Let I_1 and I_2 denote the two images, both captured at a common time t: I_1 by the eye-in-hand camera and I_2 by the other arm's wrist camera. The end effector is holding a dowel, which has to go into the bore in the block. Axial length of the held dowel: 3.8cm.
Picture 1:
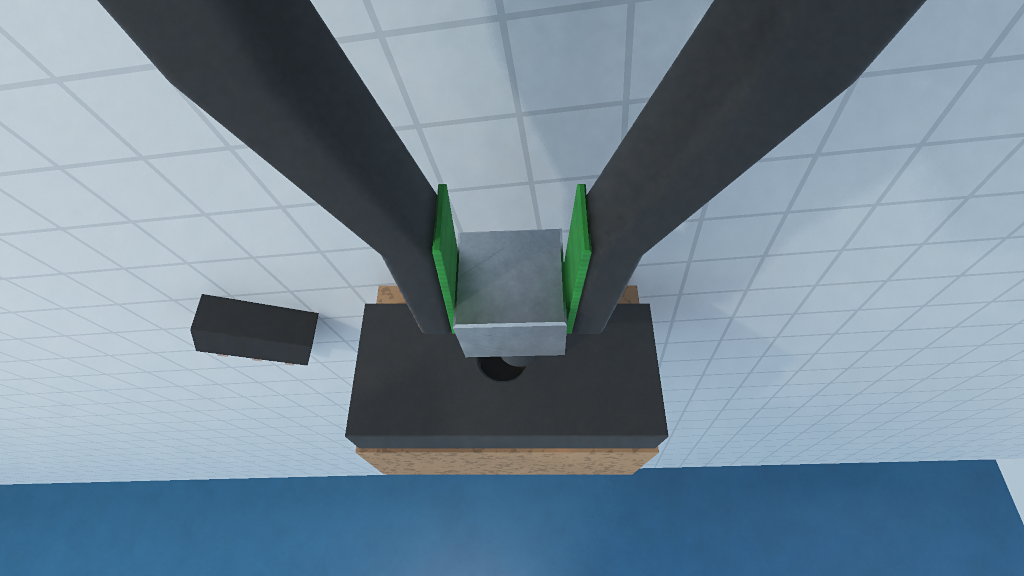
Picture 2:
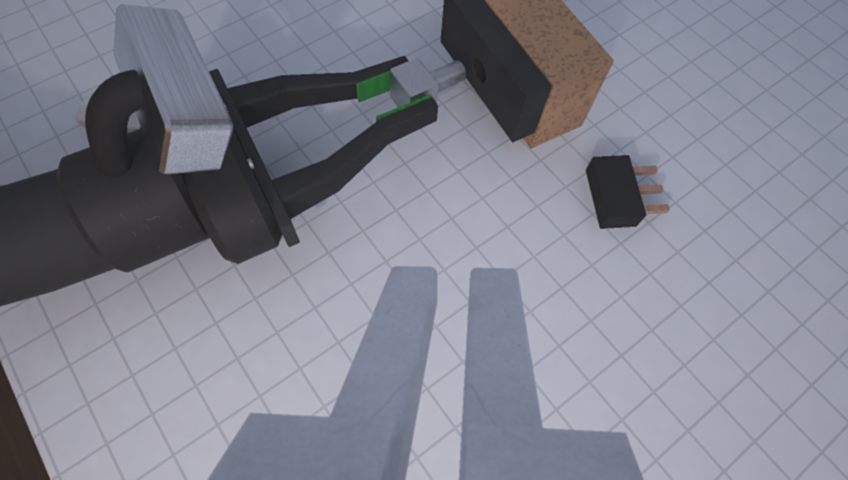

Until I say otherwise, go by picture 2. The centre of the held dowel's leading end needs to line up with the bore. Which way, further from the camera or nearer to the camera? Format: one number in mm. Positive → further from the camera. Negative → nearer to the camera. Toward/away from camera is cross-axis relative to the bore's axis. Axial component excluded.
-2
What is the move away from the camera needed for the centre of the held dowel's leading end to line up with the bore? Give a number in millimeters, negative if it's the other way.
-2
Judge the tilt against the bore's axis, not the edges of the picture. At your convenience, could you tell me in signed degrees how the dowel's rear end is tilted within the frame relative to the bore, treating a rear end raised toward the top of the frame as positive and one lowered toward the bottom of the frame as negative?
-2°
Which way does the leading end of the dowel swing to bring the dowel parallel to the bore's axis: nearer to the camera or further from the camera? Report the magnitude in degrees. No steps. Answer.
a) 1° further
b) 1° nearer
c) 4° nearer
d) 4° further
c
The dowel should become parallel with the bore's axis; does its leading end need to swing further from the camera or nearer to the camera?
nearer
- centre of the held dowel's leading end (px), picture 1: (519, 345)
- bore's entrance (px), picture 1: (503, 356)
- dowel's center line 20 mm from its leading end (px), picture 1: (515, 313)
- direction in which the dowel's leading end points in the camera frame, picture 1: [0.06, 0.45, 0.89]
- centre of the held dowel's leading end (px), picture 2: (460, 70)
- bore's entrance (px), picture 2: (478, 71)
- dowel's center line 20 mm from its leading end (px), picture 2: (428, 84)
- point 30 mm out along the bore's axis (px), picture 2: (429, 90)
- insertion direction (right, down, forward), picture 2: [0.88, -0.41, 0.22]
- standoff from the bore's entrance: 9 mm
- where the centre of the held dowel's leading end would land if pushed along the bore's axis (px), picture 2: (474, 64)
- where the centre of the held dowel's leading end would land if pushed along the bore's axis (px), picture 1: (519, 358)
